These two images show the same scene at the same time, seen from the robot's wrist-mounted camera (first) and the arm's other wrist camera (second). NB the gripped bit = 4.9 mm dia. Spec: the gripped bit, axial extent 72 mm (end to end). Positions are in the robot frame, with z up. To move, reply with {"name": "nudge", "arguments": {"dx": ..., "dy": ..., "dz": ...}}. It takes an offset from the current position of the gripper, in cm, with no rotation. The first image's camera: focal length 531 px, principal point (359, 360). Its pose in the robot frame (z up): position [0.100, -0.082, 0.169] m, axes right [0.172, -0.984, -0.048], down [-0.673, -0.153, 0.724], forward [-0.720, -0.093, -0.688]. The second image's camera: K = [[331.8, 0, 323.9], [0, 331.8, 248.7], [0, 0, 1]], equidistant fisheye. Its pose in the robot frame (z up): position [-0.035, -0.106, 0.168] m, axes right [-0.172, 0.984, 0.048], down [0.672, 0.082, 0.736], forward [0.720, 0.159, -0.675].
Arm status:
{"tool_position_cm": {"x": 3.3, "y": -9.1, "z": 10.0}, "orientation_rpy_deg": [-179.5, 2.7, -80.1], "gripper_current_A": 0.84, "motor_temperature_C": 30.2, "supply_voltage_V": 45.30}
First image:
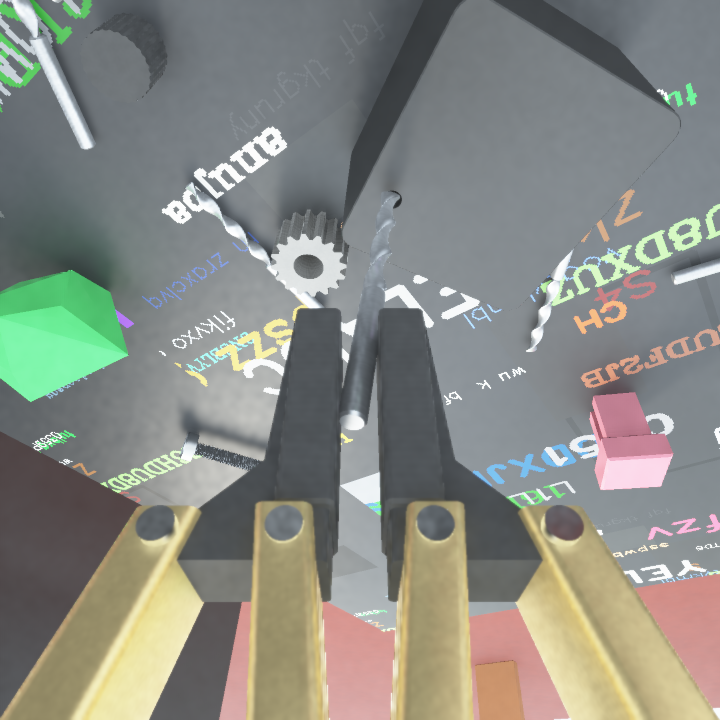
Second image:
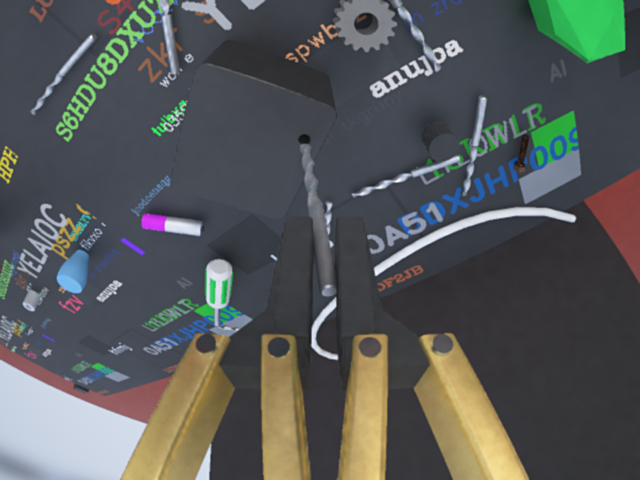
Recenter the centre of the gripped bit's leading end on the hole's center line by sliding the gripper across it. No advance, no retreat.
{"name": "nudge", "arguments": {"dx": -0.2, "dy": -0.1, "dz": 0.0}}
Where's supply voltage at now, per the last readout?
45.30 V
